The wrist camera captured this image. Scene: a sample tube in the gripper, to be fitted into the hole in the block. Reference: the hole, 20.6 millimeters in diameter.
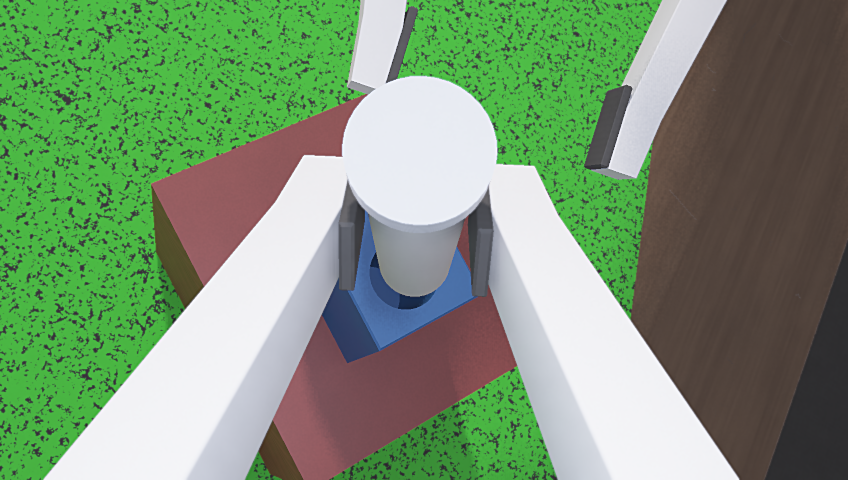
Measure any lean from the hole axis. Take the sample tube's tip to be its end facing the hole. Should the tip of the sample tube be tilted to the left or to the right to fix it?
The tip should be tilted to the left.
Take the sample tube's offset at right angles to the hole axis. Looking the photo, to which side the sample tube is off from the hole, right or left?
Left
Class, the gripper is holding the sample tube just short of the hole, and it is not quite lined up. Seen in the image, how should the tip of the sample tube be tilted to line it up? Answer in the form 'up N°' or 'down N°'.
down 2.0°
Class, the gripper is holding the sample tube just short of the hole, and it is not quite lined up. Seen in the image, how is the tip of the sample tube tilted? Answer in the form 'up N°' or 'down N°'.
up 2.0°
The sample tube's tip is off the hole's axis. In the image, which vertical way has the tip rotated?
Up
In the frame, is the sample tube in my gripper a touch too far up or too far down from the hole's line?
down
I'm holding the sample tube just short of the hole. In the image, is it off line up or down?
down
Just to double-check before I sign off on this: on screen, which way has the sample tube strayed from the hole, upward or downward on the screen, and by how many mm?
Downward, 0.9 mm
